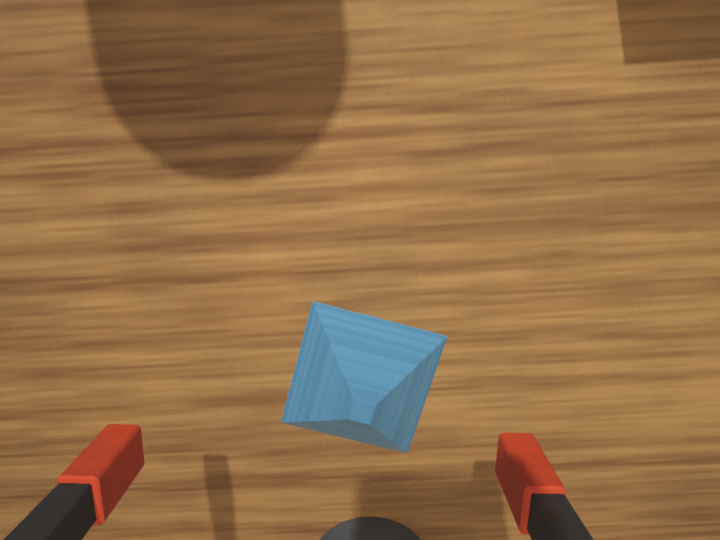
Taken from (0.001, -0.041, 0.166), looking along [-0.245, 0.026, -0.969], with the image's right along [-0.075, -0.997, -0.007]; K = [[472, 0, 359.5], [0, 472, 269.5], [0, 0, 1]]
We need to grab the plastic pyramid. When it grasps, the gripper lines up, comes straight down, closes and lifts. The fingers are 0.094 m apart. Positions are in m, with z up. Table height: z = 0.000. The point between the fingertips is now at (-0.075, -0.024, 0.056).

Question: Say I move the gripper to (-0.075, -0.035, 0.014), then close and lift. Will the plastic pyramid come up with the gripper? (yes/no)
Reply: no

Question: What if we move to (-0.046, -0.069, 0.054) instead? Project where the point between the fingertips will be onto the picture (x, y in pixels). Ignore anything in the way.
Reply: (486, 335)

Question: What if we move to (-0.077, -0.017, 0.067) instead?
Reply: (288, 487)

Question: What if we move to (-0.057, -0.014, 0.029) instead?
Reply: (290, 348)

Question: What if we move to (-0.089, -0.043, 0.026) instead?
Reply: (388, 429)
